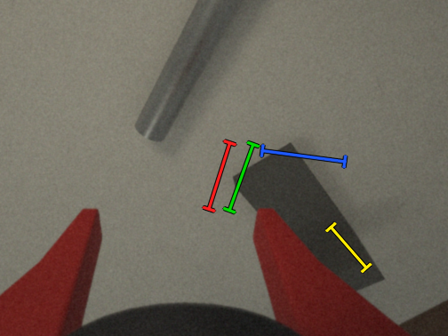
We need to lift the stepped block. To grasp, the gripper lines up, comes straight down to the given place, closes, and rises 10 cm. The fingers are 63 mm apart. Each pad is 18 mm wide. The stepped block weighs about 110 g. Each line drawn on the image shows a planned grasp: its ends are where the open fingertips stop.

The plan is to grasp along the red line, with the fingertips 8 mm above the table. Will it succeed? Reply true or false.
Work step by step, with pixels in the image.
Open fingertips: [208, 209] and [229, 142]
Way in: clear.
Between the pads: nothing. They close 4 mm to the side of it.
Answer: false
